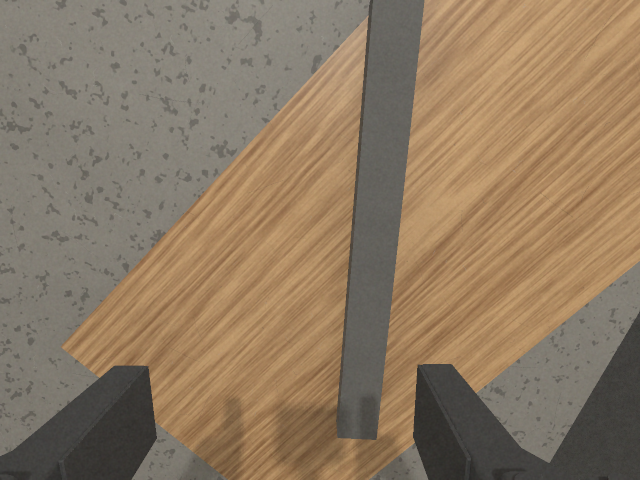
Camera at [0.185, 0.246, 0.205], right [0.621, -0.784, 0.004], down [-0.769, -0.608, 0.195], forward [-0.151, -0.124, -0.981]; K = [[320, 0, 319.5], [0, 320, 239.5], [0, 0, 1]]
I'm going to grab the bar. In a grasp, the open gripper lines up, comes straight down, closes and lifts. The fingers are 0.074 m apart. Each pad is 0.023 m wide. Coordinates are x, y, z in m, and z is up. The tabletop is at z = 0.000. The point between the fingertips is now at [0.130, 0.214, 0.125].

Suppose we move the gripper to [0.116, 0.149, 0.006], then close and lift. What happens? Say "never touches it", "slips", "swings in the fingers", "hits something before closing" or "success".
success
